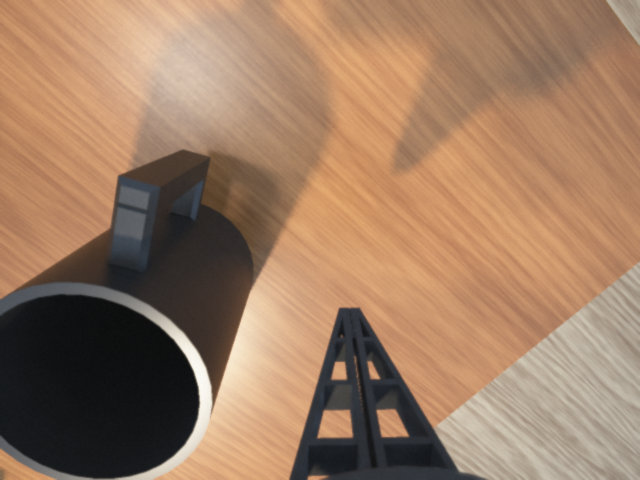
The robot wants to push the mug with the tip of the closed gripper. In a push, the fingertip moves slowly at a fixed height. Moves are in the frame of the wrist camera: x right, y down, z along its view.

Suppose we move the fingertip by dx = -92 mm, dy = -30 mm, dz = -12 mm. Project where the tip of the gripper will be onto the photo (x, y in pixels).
(87, 235)

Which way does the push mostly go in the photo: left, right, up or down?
left

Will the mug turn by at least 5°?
Yes.

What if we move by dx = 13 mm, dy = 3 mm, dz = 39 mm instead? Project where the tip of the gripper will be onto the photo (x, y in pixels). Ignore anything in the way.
(371, 307)

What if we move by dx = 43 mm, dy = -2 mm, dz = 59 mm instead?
(424, 292)

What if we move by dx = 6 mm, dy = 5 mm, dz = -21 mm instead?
(370, 341)

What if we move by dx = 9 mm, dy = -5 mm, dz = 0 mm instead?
(373, 302)

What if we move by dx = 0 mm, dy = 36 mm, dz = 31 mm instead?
(344, 384)

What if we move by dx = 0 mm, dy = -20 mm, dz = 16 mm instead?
(346, 261)

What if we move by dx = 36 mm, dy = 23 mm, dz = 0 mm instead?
(443, 377)
